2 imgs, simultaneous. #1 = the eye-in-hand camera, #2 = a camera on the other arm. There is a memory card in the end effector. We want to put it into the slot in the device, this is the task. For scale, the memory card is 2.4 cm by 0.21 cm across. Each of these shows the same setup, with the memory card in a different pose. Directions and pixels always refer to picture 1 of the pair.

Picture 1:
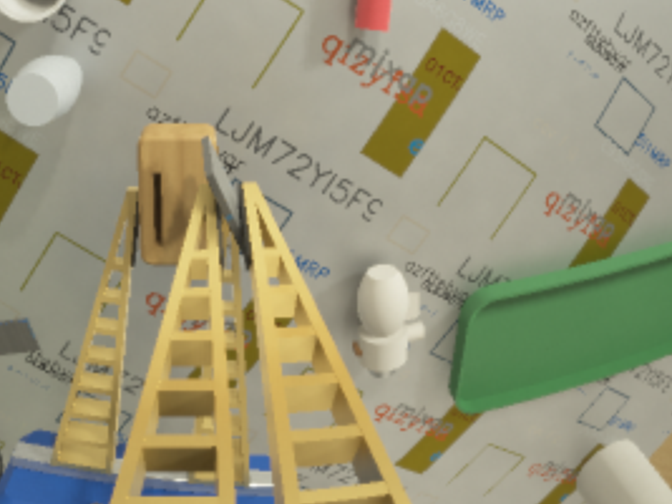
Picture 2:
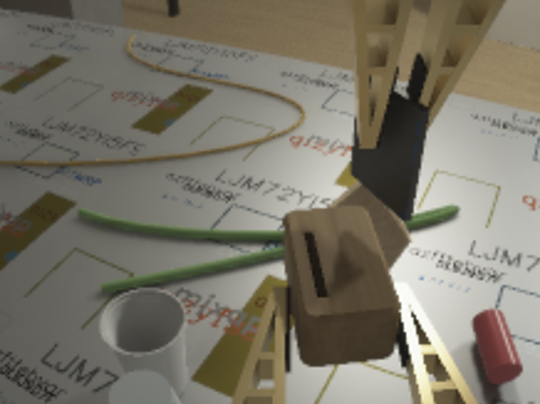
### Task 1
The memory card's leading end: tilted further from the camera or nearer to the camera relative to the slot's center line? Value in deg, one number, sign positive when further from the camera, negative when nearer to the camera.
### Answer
-2
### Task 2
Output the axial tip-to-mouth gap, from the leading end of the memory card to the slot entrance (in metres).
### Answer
0.008 m

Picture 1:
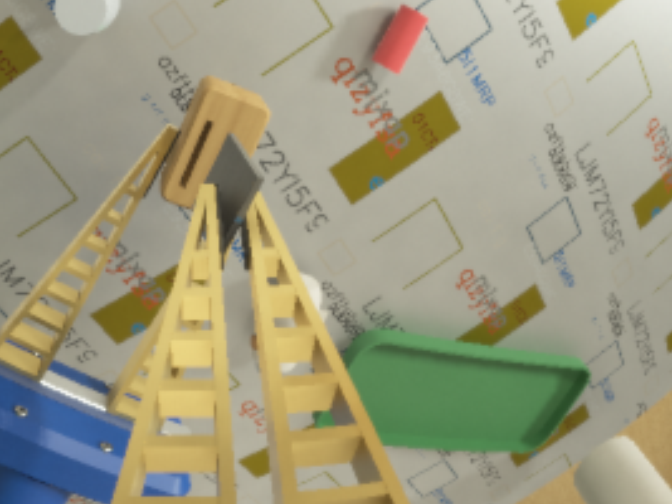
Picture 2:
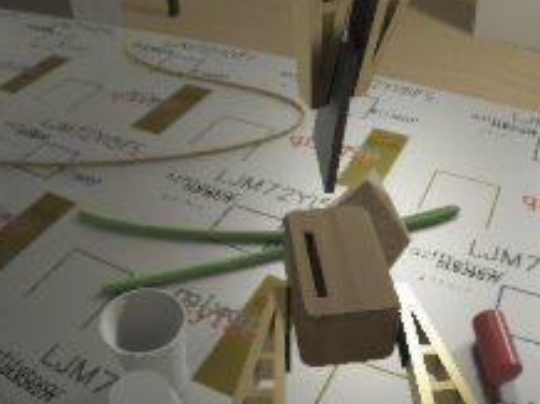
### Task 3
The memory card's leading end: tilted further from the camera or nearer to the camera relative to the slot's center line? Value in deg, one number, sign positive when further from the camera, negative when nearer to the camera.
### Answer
-4
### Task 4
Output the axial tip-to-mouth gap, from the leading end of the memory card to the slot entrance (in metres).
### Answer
0.025 m

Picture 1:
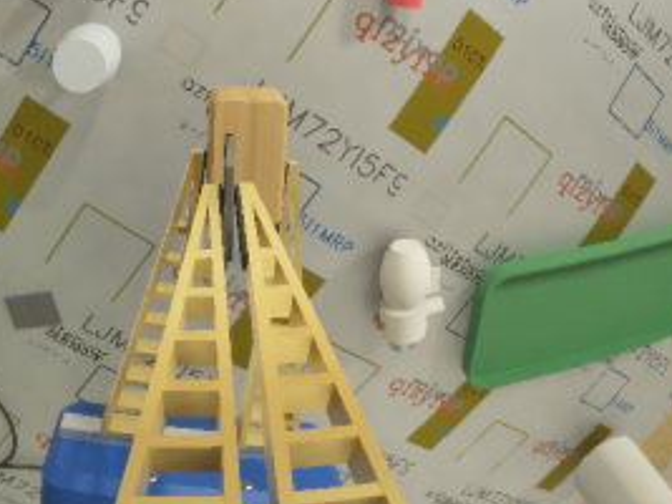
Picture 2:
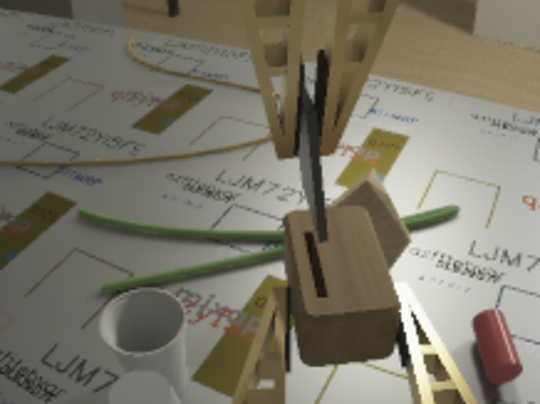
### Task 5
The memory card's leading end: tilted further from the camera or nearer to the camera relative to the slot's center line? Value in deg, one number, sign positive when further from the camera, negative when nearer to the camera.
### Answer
3
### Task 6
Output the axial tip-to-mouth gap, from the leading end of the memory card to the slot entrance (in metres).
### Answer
0.013 m
